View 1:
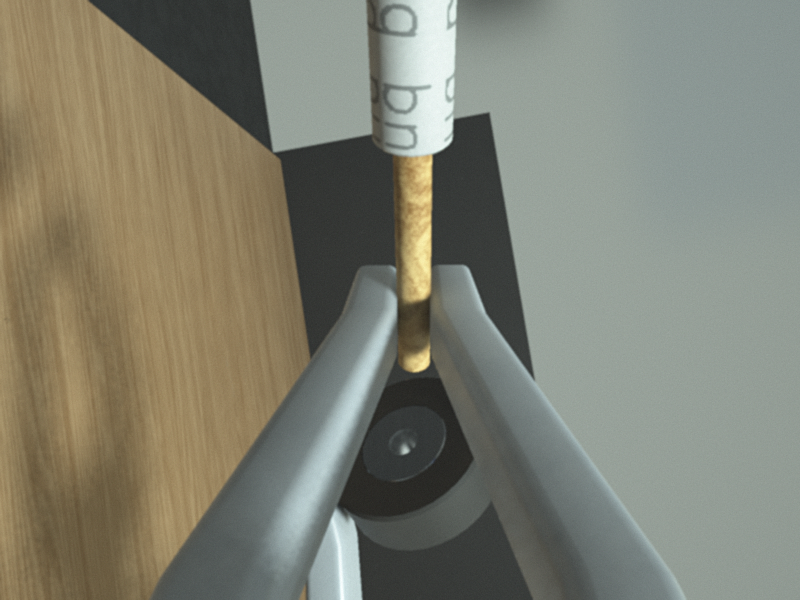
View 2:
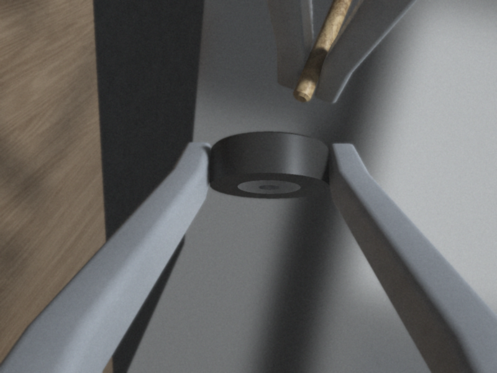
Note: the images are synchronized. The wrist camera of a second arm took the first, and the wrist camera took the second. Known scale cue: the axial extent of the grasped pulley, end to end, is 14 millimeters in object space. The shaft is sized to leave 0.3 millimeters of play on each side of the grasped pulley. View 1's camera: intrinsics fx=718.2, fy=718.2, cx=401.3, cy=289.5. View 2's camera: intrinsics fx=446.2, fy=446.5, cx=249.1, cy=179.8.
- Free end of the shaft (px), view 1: (414, 364)
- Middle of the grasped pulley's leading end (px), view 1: (403, 441)
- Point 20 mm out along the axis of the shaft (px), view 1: (414, 423)
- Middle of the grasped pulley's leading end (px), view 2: (269, 150)
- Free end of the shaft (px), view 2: (300, 98)
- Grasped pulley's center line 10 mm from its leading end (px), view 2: (269, 177)
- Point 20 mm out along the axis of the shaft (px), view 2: (280, 145)
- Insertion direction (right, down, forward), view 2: [0.39, -0.89, 0.23]
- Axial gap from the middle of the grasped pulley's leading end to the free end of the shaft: 23.8 mm
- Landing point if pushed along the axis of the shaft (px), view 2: (293, 93)
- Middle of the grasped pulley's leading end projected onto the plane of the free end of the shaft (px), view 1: (401, 371)

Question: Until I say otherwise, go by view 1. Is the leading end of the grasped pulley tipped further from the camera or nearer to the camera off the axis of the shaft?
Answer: Nearer

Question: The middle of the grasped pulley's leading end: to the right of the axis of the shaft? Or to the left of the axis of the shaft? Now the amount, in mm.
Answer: Left, 2.8 mm

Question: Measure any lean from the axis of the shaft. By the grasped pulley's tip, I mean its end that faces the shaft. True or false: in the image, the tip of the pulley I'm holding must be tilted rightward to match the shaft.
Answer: True

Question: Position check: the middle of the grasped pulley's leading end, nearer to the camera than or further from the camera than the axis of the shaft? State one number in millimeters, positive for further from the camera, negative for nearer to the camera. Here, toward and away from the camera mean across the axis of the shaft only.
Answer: -2.3

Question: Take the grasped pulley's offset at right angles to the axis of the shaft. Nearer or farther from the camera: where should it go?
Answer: farther

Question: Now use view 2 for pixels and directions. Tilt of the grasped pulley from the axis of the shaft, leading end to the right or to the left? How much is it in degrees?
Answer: Left, 21.6 degrees

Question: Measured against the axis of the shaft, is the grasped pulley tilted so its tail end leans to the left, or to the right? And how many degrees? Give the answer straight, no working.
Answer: Right, 21.6 degrees
